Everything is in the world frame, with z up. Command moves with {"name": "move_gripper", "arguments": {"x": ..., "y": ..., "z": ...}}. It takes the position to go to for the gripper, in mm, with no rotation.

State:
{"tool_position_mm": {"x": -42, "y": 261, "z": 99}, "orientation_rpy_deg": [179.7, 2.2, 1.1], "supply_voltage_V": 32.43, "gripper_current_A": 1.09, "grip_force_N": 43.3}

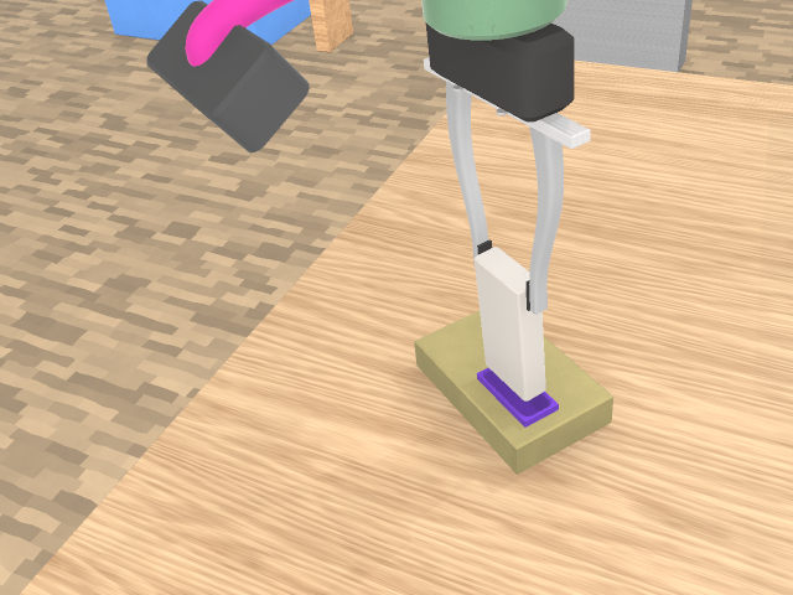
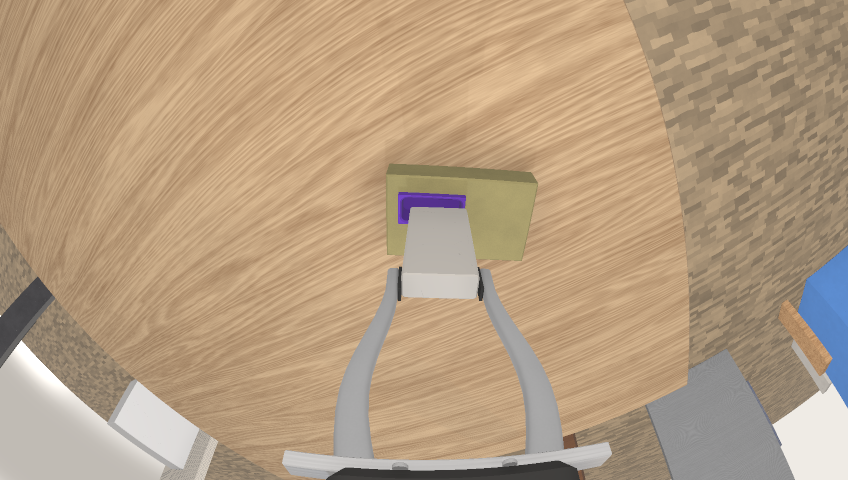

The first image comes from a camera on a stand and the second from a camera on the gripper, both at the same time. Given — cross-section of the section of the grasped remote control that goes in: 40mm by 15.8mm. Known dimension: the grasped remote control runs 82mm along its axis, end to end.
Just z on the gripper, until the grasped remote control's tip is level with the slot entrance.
{"name": "move_gripper", "arguments": {"x": -42, "y": 261, "z": 96}}
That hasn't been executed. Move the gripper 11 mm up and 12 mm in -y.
{"name": "move_gripper", "arguments": {"x": -42, "y": 249, "z": 110}}
